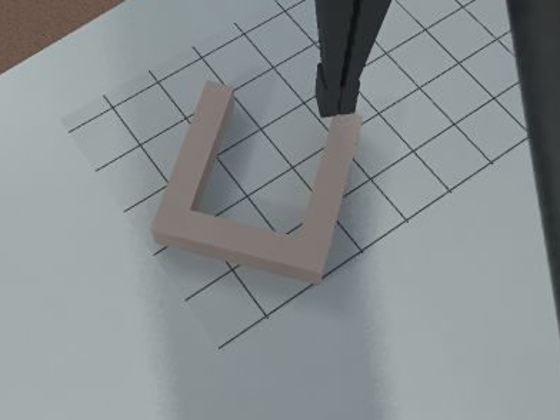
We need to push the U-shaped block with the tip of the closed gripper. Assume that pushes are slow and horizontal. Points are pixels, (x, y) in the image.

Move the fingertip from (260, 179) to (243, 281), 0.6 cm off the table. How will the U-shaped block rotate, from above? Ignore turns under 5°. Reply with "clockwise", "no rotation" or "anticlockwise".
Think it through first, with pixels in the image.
In the image, it goes mostly down.
The center of mass is at (256, 193).
The push's line passes through the center of mass.
Pushing down, through the center of mass, slides it with almost no turn.
Answer: no rotation
